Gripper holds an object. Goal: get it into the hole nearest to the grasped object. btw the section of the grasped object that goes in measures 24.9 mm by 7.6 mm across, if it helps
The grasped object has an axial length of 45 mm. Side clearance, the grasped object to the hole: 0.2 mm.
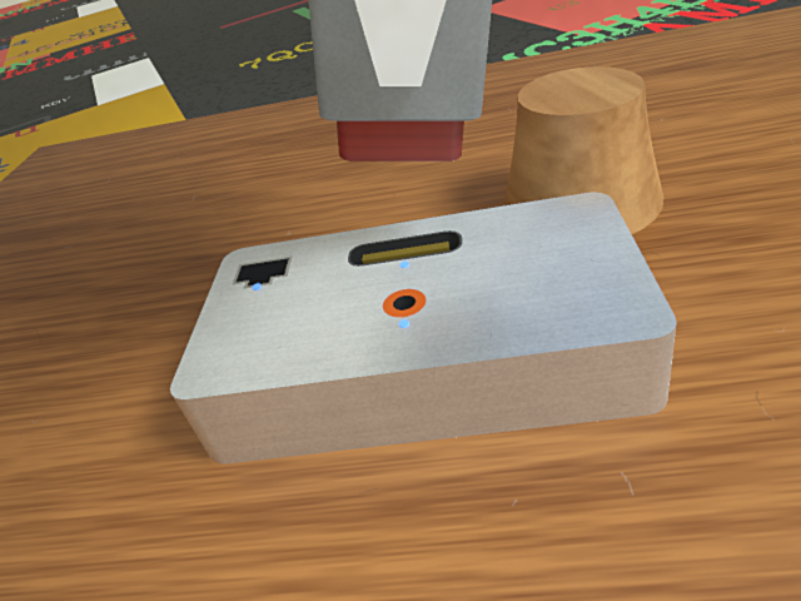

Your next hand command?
Swing the object's tail end 10° left and 5° away from the camera, pivoting on its bottom. Move the object 3.4 mm left. Then slide it straight in.
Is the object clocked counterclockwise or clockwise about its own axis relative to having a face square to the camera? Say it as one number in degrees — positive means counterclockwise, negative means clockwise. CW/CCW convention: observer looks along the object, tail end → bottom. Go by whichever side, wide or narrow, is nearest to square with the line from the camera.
0
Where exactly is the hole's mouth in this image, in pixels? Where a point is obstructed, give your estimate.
(404, 248)
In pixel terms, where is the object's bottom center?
(400, 152)
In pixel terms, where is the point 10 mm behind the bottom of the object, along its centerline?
(400, 105)
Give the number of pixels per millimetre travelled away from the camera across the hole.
2.4
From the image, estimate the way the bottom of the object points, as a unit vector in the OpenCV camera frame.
[0.00, 0.74, 0.68]
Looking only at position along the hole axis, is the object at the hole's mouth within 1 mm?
No
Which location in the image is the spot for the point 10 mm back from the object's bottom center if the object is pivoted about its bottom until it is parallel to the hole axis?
(390, 105)
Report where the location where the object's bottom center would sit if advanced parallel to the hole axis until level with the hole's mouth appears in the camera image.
(419, 245)
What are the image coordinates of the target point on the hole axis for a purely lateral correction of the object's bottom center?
(383, 155)
